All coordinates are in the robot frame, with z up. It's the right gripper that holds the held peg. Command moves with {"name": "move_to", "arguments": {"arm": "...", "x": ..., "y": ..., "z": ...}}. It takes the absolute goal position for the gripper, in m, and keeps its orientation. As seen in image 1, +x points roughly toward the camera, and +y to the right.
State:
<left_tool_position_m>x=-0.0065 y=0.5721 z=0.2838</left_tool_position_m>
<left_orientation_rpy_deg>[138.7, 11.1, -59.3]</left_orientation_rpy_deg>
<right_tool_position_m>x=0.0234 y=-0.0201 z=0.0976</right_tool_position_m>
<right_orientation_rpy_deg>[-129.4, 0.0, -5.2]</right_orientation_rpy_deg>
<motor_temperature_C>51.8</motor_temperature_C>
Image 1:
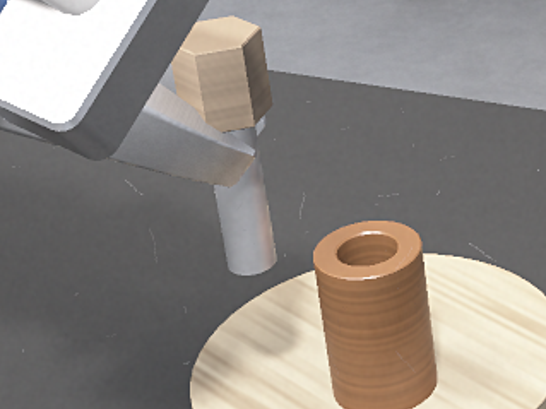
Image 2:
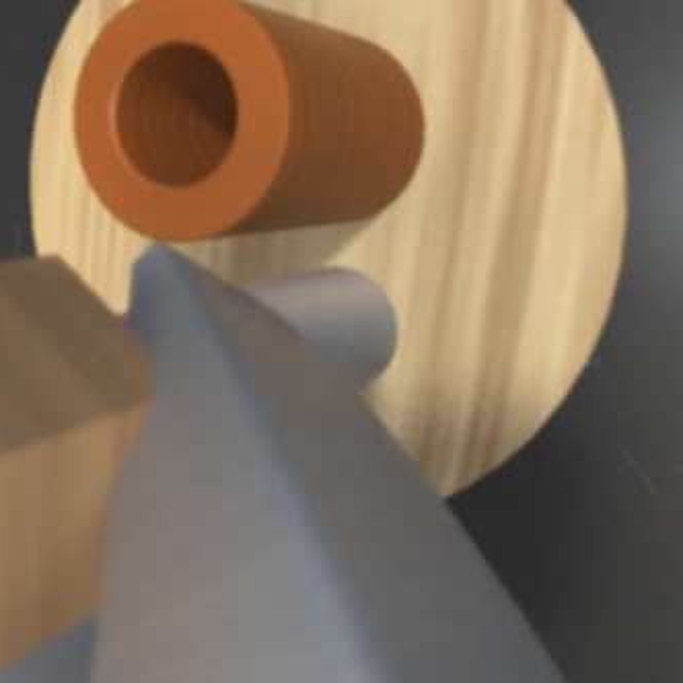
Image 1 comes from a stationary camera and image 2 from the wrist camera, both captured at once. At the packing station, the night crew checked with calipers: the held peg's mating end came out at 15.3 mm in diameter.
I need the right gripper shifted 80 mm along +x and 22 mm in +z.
{"name": "move_to", "arguments": {"arm": "right", "x": 0.1034, "y": -0.0201, "z": 0.1196}}
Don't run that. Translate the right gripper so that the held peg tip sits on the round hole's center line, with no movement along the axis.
{"name": "move_to", "arguments": {"arm": "right", "x": 0.0232, "y": 0.0162, "z": 0.0976}}
